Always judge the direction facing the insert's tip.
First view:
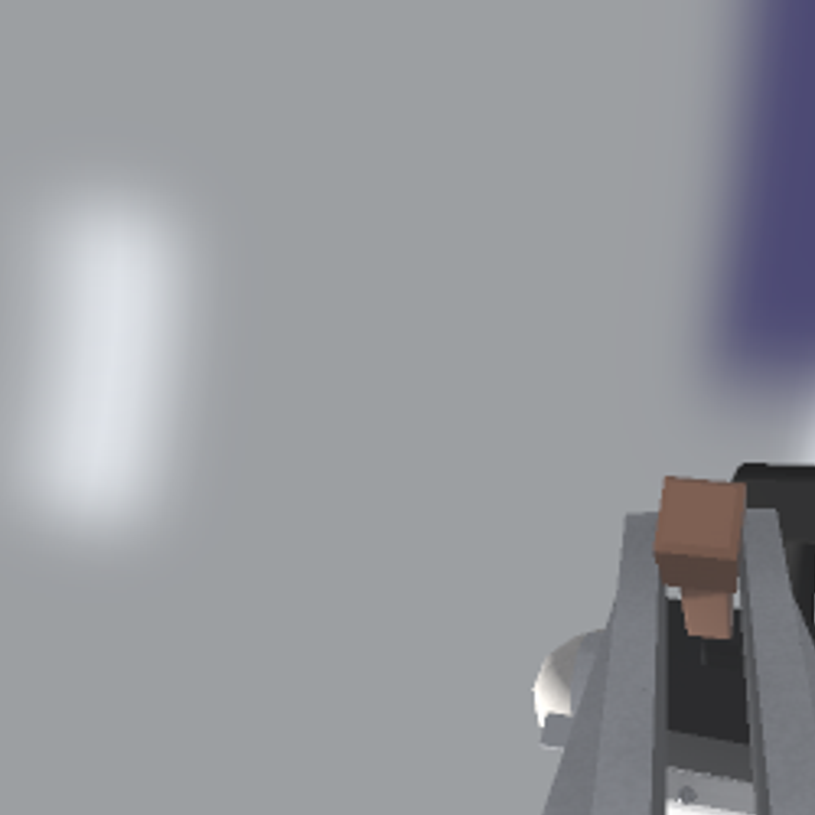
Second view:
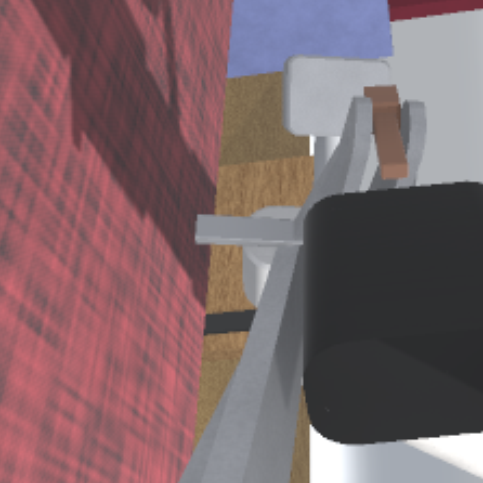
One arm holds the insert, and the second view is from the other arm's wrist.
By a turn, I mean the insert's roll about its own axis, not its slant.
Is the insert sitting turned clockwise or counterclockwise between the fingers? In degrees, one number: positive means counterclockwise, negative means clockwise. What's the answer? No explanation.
+9
